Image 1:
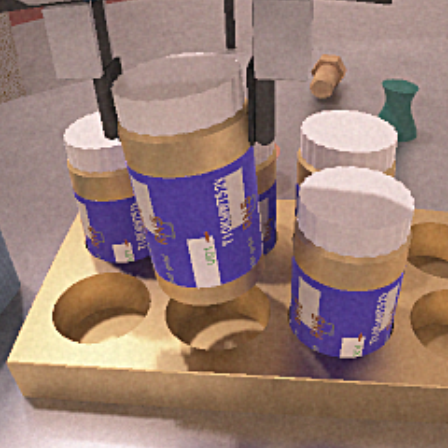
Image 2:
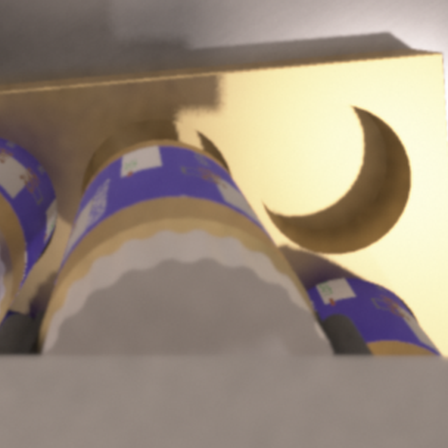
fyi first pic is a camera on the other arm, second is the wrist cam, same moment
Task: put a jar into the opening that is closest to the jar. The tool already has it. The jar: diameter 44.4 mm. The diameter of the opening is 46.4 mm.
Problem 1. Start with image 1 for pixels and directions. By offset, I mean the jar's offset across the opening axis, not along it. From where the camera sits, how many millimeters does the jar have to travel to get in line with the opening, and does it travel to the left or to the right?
1.4 mm, to the right
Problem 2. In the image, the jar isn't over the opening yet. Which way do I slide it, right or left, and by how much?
Right, 1.4 mm
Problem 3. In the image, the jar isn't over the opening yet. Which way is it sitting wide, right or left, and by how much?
Left, 1.4 mm
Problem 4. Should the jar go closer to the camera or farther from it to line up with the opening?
Closer
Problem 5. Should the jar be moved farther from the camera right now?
No
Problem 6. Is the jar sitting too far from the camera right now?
Yes
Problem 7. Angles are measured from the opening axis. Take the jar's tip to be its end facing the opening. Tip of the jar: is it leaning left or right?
Right.
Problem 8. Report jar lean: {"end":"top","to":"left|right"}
{"end":"top","to":"left"}
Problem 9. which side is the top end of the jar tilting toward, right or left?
left
